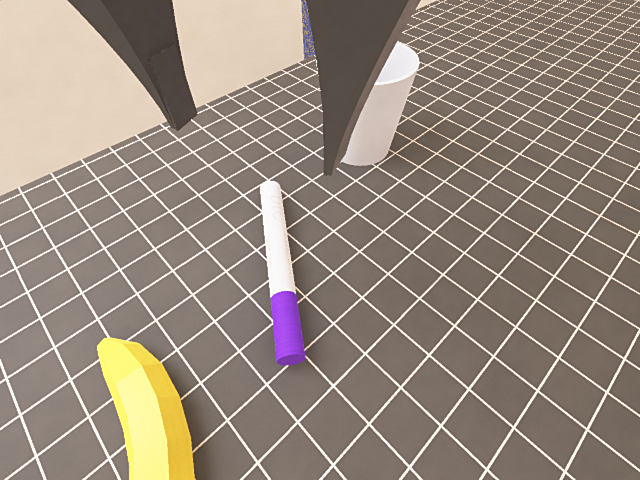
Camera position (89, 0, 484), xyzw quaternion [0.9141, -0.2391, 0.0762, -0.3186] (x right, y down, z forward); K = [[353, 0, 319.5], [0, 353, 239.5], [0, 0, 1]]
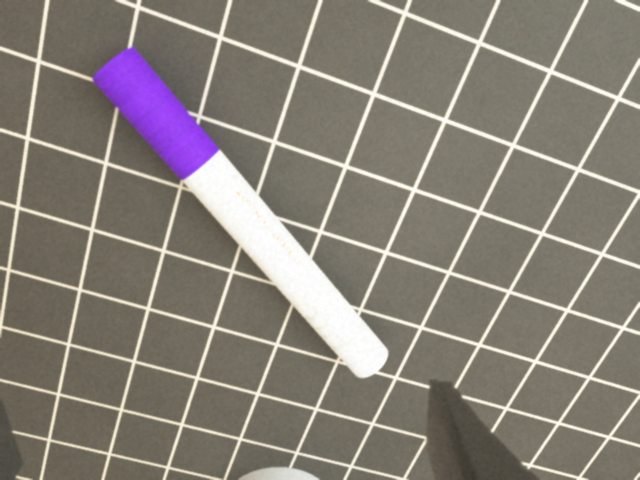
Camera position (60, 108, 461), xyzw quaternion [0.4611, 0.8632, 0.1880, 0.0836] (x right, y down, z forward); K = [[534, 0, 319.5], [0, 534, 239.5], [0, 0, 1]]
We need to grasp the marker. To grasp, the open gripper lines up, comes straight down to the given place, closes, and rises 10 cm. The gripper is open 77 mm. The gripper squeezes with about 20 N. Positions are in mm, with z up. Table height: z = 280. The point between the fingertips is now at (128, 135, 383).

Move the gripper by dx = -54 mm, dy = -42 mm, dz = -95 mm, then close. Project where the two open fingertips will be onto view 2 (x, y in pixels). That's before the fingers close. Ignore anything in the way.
(104, 21) and (362, 12)

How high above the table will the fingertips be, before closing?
8 mm

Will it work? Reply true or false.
false

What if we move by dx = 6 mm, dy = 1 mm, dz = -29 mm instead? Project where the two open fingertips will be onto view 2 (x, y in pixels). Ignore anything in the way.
(67, 361) and (387, 347)

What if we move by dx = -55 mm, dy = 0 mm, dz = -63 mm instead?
(214, 117) and (506, 106)
